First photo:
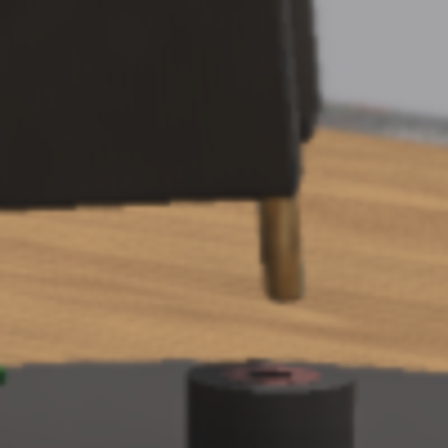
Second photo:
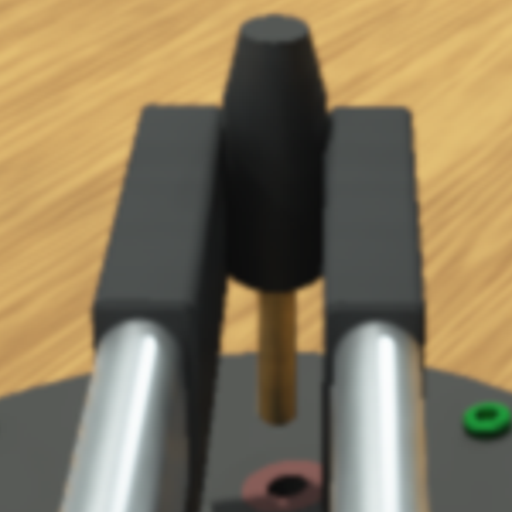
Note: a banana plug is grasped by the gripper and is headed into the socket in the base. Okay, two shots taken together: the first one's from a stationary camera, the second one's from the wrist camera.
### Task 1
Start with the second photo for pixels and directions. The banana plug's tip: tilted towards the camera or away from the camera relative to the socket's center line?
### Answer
away

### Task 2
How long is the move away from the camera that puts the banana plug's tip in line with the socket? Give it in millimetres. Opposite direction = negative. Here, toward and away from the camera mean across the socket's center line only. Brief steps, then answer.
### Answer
The second photo: tip at [278, 418], socket at [287, 486]
The first photo: tip at [285, 298], socket at [270, 375]
Let g be the gap along the axis, d the offset away from the second photo's camera, and s the offset to the right in the second photo
s ≈ 0.2 mm
In the second photo it looks 6.8 mm out along the axis: 0.85 g + 0.53 d = 6.8
In the first photo it looks 1.3 mm across the axis (right is positive): 1.0 d + 0.04 s = 1.3
Solving: g = 7.2 mm, d = 1.3 mm
So: -1.3

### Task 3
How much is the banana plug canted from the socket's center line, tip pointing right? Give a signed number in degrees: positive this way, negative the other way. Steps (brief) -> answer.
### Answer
Tip at [278, 418]
30 mm back along its center line: [275, 157]
If it were straight, that would be at [233, 148]
The difference has a component of 39.3 px right
At about 10.46 px/mm, that's 39.3 / 10.46 = 3.8 mm
Its back end leans asin(3.8 / 30) = 7° that way, so its tip points left
So: -7

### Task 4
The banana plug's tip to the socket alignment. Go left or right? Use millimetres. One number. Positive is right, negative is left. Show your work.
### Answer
Tip at [278, 418], socket at [287, 486]
Gap along the axis ≈ 7.3 mm
Pushed straight in, it lands at [288, 479]
Its miss has a component of 2.0 px right
Scale that way ≈ 9.71 px/mm
Offset = 2.0 / 9.71 = 0.2 mm
So: -0.2
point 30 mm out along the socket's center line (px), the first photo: [275, 51]
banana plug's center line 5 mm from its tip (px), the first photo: [280, 247]
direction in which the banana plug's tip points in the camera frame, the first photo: [0.06, 0.87, 0.50]
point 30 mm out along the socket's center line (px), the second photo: [243, 222]
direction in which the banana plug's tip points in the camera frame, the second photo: [-0.01, 0.91, 0.42]
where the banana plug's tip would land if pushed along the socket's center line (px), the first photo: [284, 375]
